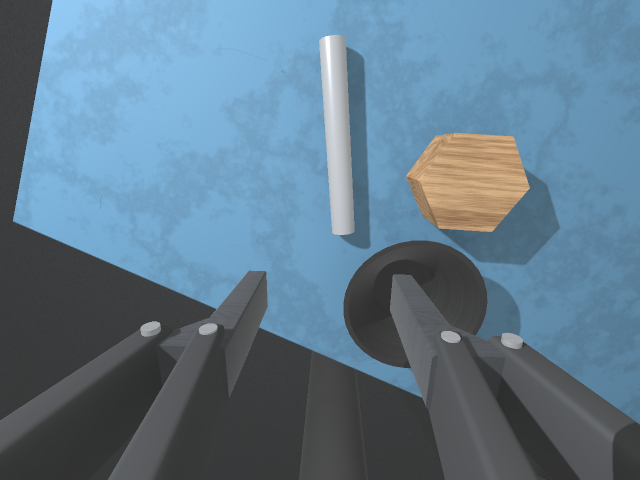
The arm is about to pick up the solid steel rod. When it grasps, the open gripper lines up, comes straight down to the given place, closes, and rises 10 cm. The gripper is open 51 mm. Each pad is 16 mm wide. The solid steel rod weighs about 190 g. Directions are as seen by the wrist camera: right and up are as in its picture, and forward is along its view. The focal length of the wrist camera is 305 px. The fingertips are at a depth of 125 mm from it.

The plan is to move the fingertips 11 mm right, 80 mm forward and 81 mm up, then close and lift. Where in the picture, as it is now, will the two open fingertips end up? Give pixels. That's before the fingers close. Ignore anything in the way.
[303, 150] and [379, 151]

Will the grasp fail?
No.
